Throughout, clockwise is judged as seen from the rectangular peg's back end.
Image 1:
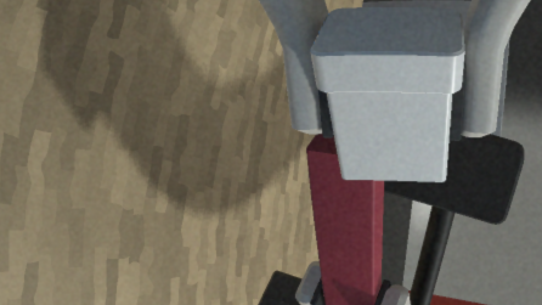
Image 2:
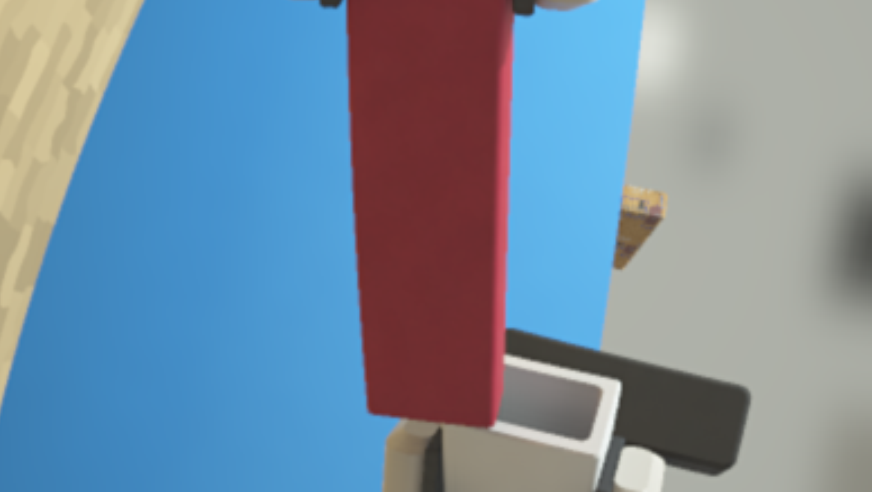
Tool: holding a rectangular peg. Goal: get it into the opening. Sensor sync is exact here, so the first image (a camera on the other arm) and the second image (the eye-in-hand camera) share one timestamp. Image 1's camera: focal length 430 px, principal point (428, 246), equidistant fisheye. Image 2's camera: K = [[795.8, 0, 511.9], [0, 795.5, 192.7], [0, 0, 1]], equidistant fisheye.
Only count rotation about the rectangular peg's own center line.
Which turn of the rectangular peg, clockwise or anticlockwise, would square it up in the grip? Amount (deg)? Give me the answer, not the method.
Anticlockwise, 7°
